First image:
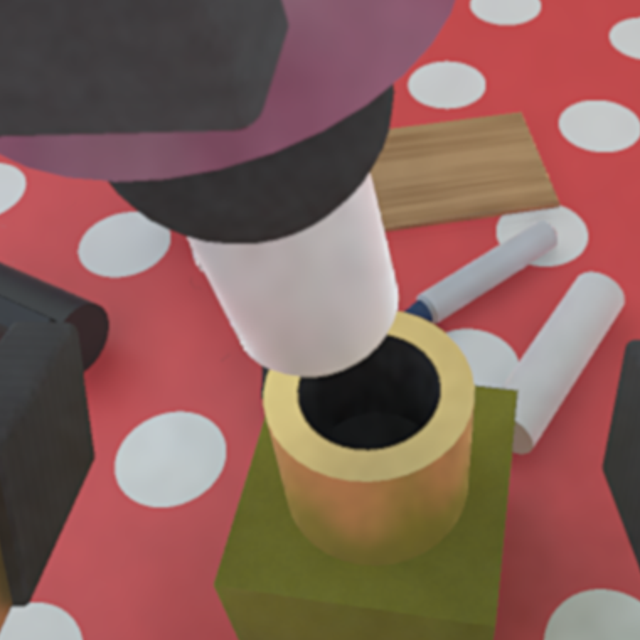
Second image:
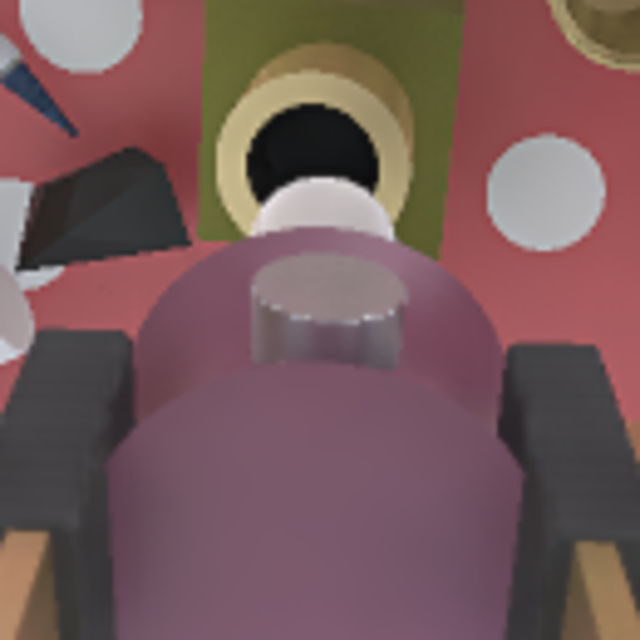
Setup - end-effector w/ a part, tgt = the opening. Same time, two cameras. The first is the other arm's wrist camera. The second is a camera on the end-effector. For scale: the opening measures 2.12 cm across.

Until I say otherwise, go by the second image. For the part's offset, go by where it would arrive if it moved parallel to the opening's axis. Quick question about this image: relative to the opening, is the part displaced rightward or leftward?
It's displaced rightward.
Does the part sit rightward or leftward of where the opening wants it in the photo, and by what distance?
Rightward, 4.8 mm
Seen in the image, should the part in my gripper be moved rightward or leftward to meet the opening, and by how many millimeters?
Leftward, 4.8 mm
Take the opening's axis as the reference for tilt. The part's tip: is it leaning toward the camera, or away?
toward
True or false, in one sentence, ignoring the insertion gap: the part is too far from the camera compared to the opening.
True, it is too far from the camera.
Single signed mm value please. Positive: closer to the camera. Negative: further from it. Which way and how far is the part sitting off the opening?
-3.7
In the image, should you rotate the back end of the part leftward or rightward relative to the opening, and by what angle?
Leftward, 6°
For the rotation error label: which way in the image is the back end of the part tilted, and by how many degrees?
Right, 6°
